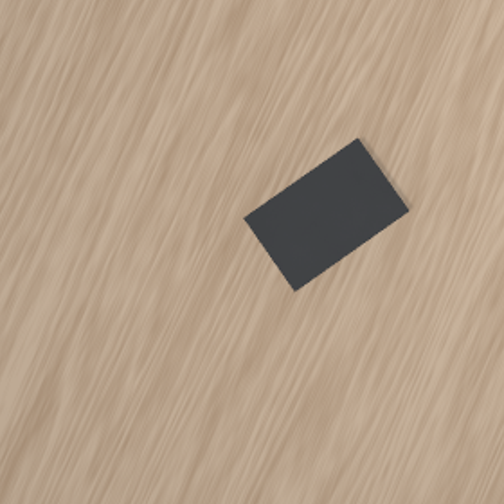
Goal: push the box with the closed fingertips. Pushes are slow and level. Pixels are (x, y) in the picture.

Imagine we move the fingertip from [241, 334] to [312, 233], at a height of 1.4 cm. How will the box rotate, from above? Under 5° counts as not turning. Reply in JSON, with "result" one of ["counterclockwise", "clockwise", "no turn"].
{"result": "no turn"}
